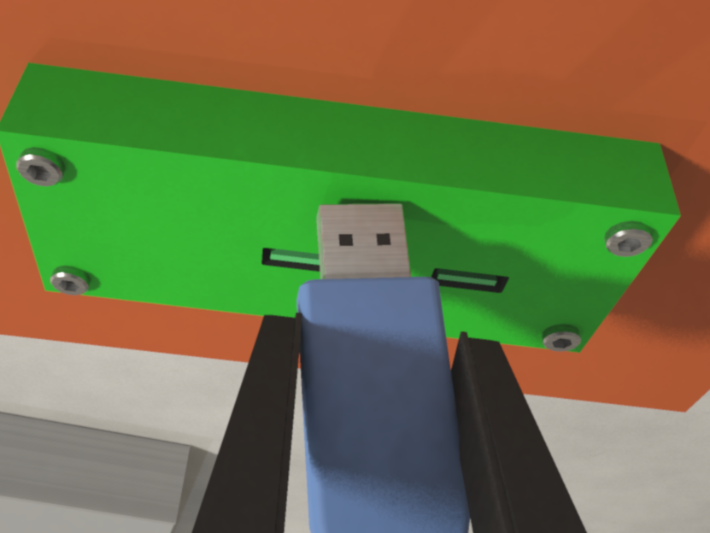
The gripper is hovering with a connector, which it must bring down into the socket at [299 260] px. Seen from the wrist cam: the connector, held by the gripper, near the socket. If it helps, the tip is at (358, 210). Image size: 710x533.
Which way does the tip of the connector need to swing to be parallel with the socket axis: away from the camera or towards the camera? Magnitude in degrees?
14.0° away

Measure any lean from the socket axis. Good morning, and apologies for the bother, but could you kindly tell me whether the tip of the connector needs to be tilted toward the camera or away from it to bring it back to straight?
Away

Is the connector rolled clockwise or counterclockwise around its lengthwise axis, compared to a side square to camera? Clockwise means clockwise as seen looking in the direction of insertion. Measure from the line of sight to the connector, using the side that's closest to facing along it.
clockwise

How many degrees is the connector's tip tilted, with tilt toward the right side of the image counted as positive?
-8.3°

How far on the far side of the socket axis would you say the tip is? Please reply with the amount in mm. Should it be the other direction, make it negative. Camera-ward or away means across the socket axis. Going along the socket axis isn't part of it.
-15.5

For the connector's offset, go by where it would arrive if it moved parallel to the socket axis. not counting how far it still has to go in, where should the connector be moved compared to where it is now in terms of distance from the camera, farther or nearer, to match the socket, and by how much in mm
farther, 15.5 mm
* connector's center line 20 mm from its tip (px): (371, 344)
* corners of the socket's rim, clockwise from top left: (262, 247), (339, 256), (336, 273), (261, 264)
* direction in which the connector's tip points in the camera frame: [-0.07, -0.91, 0.42]
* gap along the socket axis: 1.5 mm
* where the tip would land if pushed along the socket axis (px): (359, 202)
